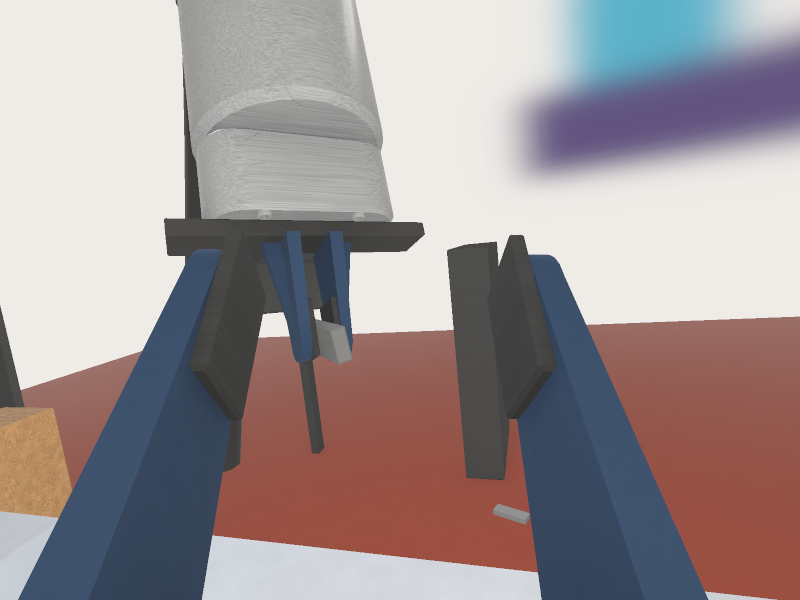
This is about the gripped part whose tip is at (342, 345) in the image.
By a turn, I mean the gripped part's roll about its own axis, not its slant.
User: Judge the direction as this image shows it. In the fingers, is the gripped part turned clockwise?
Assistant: No
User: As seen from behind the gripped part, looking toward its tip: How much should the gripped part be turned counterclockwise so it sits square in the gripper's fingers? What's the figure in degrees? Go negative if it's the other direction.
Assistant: 11
